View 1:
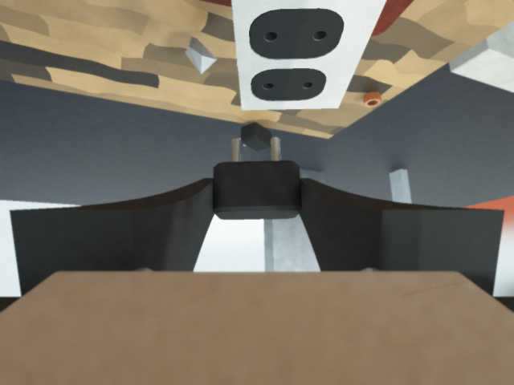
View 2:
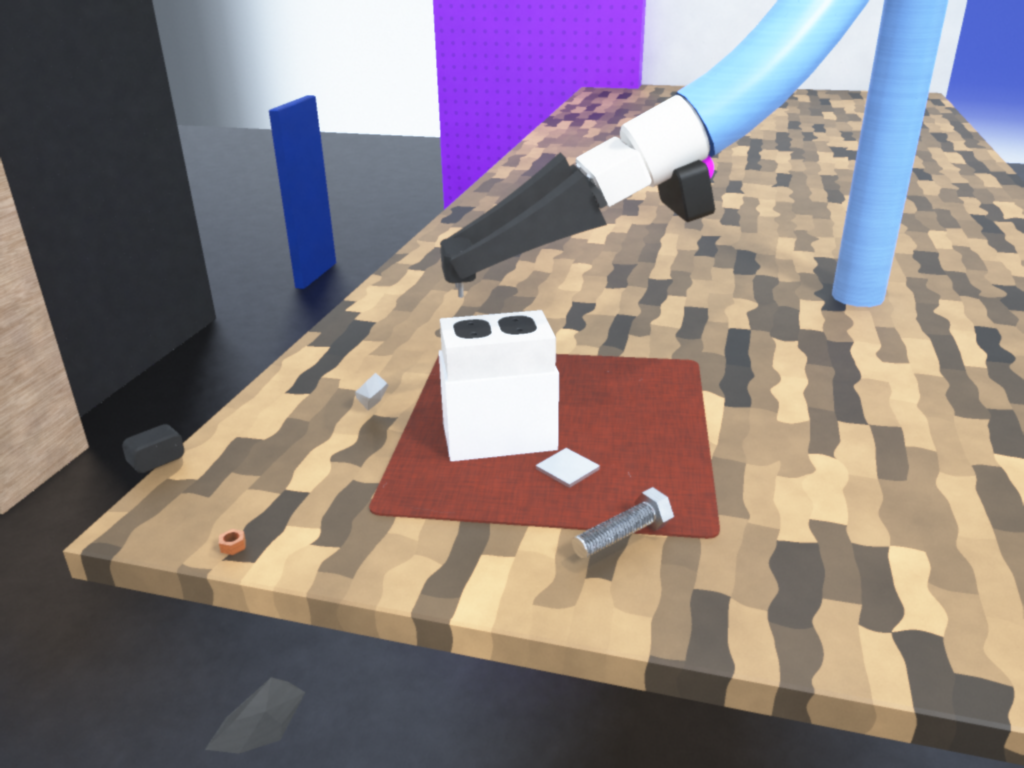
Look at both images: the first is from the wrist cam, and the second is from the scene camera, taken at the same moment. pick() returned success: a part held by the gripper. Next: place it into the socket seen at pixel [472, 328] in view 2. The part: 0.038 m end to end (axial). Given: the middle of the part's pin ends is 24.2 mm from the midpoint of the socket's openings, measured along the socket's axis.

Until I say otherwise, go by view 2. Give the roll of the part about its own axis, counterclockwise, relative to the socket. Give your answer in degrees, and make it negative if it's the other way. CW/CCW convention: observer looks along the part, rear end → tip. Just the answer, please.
0
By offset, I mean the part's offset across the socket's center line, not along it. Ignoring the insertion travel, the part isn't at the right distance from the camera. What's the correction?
Bring it closer to the camera.
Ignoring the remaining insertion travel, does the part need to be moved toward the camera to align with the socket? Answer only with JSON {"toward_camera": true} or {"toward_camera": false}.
{"toward_camera": true}
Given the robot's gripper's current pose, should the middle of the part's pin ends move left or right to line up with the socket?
Right
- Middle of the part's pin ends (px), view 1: (255, 139)
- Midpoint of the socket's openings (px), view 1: (288, 86)
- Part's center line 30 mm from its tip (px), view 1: (257, 199)
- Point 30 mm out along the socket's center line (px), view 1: (291, 143)
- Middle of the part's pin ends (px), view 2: (459, 292)
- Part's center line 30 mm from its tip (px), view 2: (457, 255)
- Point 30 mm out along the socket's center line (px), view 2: (470, 292)
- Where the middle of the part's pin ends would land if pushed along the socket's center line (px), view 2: (461, 320)
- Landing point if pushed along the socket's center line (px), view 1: (254, 94)
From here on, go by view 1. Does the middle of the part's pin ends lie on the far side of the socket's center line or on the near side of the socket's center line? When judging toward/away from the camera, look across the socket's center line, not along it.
Far side
